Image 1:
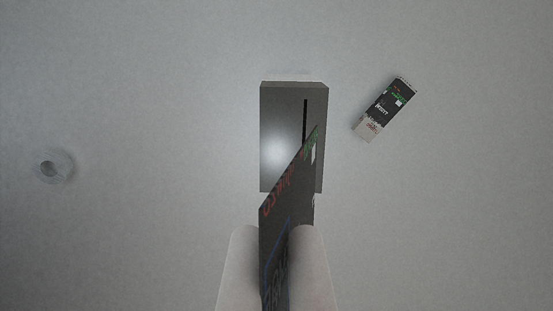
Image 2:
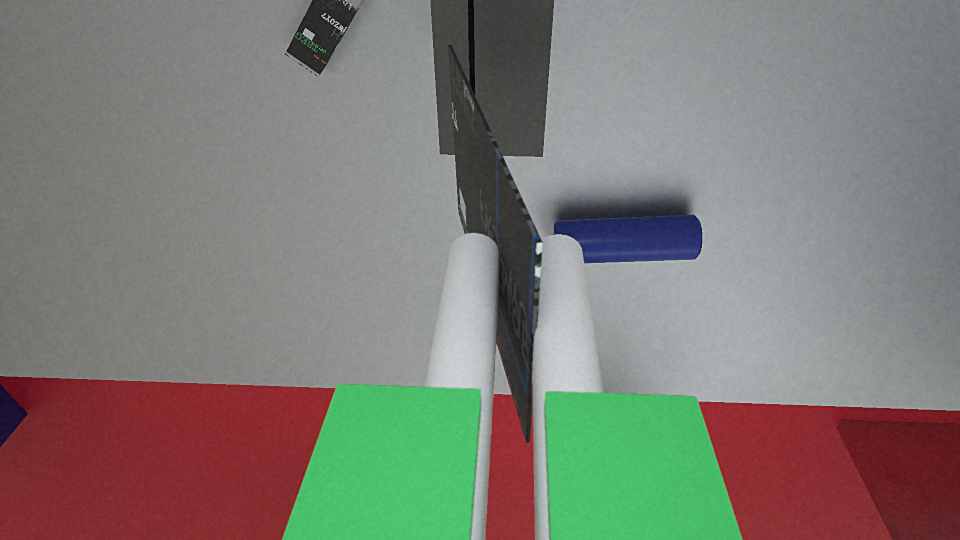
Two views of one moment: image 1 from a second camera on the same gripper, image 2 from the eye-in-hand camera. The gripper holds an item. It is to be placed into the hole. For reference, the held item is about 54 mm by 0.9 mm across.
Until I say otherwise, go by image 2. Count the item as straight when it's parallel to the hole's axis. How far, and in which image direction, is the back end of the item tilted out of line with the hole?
15° to the right
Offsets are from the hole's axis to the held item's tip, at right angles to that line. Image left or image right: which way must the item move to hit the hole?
Image right
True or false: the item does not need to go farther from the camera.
False
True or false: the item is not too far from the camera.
True
